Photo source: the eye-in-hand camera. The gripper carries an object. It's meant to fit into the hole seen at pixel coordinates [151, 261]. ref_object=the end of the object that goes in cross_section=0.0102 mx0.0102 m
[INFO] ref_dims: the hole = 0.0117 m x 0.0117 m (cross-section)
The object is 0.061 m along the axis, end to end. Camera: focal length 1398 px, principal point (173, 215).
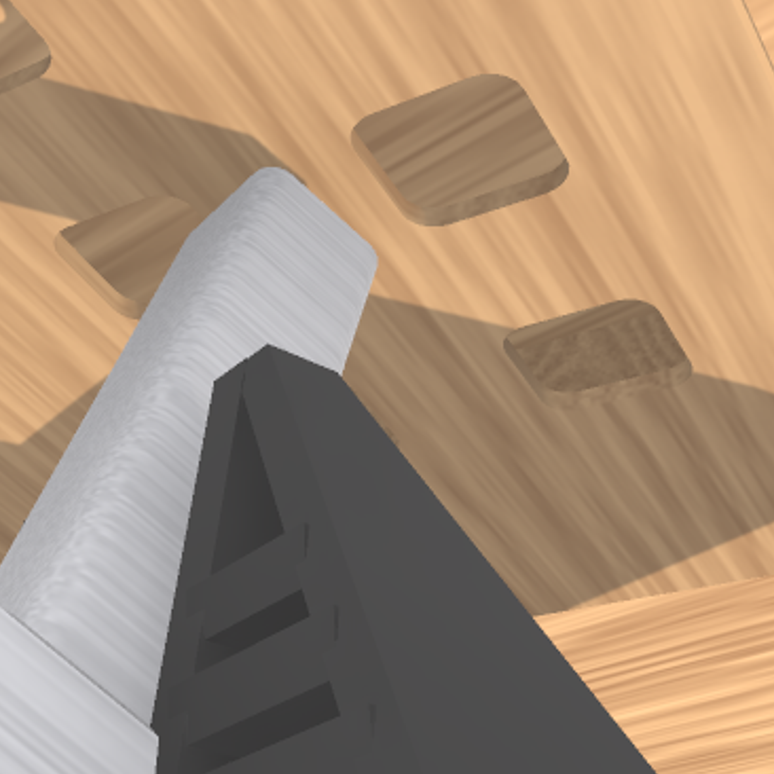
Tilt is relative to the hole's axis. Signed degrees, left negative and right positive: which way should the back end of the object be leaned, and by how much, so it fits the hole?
+12°
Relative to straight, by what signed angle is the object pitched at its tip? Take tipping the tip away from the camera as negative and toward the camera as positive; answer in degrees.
-17°
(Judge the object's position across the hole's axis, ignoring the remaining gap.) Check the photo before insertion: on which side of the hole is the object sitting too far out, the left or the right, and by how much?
The right, 9 mm
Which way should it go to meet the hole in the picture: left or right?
Left
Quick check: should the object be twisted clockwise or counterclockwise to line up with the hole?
clockwise
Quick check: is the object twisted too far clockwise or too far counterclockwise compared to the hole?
counterclockwise
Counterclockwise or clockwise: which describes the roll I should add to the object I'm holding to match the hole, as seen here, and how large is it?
Clockwise, 21°.
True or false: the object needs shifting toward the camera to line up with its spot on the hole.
False
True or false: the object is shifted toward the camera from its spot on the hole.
True
